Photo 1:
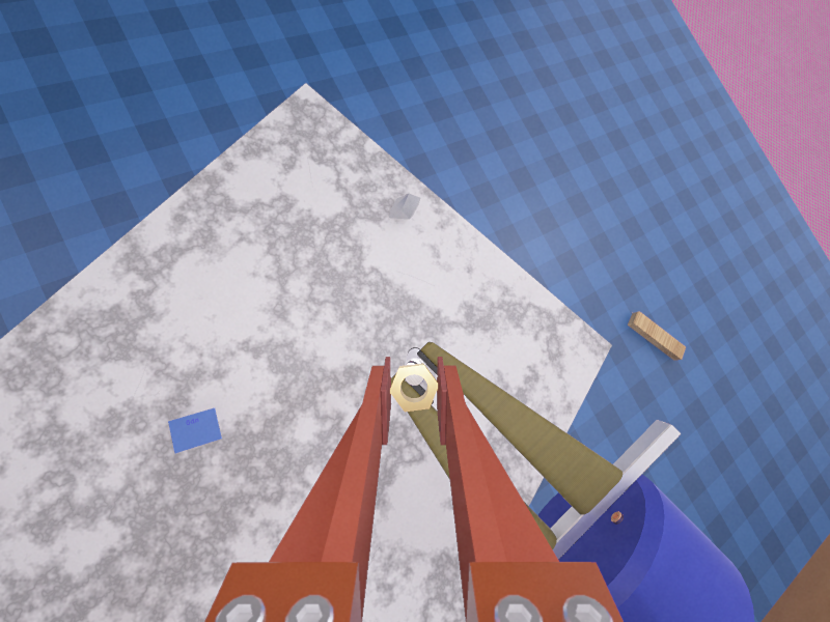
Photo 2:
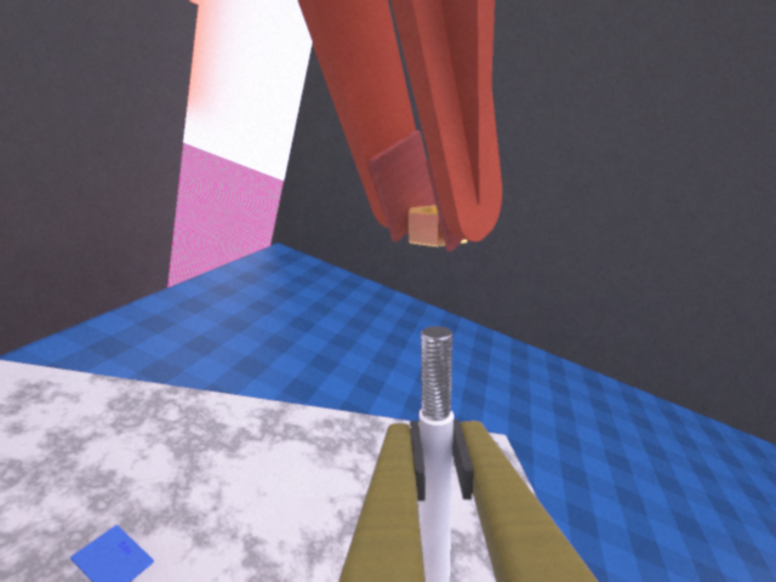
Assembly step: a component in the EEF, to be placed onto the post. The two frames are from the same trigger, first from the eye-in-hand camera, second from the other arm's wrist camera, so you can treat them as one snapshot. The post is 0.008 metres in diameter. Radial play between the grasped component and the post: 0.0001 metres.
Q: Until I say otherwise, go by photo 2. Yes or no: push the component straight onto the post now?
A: Yes. It's lined up and straight, so guide it straight on.
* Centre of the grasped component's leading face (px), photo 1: (414, 384)
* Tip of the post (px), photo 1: (414, 375)
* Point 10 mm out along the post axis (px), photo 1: (414, 379)
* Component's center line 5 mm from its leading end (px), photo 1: (414, 387)
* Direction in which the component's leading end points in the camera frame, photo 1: [0.00, 0.06, 1.00]
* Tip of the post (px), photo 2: (436, 332)
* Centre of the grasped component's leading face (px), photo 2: (437, 239)
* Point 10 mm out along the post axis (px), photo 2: (437, 294)
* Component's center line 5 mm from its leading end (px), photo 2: (437, 217)
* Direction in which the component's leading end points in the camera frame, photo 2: [0.03, 0.94, 0.33]
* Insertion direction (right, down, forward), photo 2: [0.03, 0.95, 0.33]
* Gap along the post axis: 23 mm
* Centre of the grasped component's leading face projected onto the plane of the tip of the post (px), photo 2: (436, 332)
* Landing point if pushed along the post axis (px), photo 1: (414, 375)
